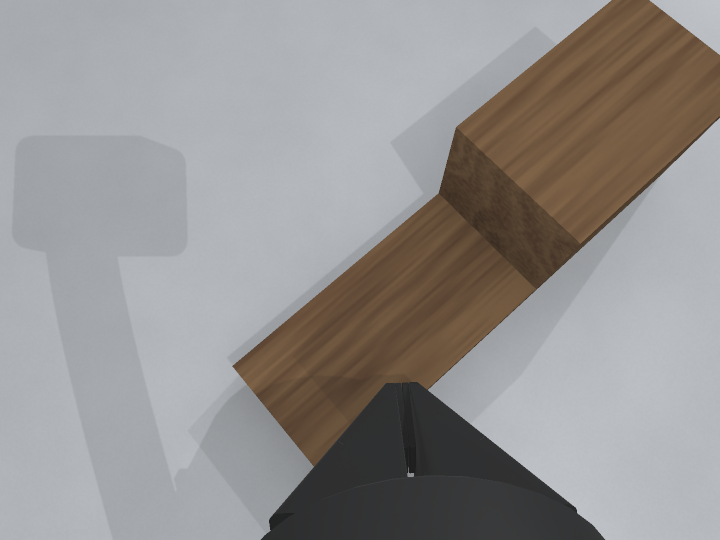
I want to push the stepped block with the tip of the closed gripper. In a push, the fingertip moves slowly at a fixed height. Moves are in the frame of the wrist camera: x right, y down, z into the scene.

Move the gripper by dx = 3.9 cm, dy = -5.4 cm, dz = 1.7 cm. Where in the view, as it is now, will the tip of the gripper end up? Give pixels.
(522, 210)

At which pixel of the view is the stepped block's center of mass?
(528, 197)

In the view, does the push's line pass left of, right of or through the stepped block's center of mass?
Through it

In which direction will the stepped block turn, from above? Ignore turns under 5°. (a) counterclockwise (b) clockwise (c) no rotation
c
